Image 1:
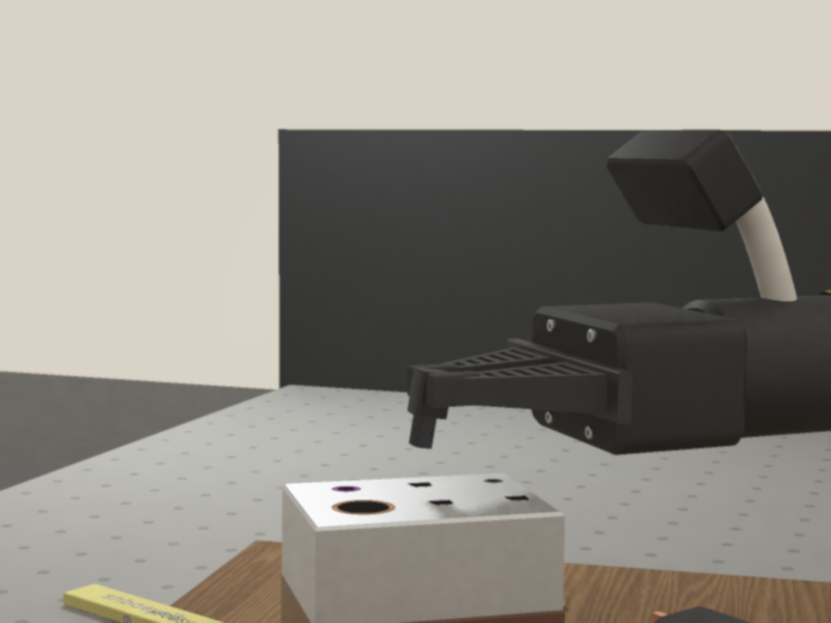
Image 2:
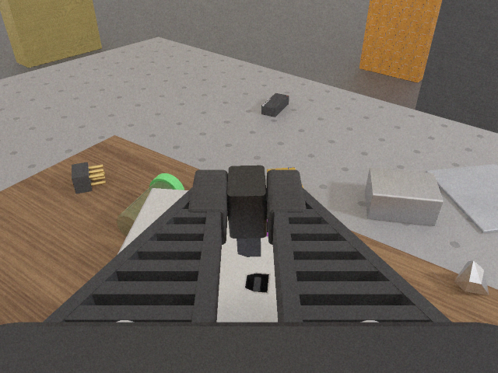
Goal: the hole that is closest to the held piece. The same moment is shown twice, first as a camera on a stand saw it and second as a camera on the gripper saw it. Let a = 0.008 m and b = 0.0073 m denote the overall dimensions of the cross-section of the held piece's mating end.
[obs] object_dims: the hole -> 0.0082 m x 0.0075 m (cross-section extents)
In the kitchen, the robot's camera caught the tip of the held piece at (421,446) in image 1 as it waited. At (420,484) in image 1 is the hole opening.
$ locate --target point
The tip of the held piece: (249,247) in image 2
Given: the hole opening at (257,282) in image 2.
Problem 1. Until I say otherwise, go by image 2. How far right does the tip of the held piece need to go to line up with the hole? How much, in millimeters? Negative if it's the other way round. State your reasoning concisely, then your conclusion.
Tip at (249,247), hole at (257,282)
Gap along the axis ≈ 15.4 mm
Pushed straight in, it lands at (249,280)
Its miss has a component of 7.9 px left
Scale that way ≈ 2.94 px/mm
Offset = 7.9 / 2.94 = 2.7 mm
Answer: 2.7
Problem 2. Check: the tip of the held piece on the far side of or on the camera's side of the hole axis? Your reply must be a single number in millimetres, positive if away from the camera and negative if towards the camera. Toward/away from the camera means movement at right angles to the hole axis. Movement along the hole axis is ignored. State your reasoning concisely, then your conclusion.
Image 2: tip at (249,247), hole at (257,282)
Image 1: tip at (421,446), hole at (420,484)
Let g be the gap along the axis, d the offset away from image 2's camera, and s the offset to the right in image 2
s ≈ -2.7 mm
In image 2 it looks 10.9 mm out along the axis: 0.67 g + 0.74 d + 0.01 s = 10.9
In image 1 it looks 14.4 mm out along the axis: 0.97 g - 0.08 d + 0.21 s = 14.4
Solving: g = 15.5 mm, d = 0.7 mm
Answer: 0.7
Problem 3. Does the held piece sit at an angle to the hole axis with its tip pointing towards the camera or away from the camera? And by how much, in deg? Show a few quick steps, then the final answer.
If it were straight, the held piece would be seen about 47° from end-on
It's seen about 38° from end-on
Its top leans 47 - 38 = 9° towards the camera, so its tip points away from the camera
Answer: away, 9°
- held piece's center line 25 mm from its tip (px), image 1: (432,382)
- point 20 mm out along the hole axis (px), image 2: (257,238)
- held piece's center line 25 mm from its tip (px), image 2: (246,191)
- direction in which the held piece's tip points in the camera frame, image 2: [0.03, 0.72, 0.69]
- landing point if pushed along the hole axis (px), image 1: (421,486)
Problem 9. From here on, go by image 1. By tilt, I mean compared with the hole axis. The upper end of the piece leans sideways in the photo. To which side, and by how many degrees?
Right, 9°
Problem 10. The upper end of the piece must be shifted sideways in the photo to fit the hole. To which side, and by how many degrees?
Left, 9°
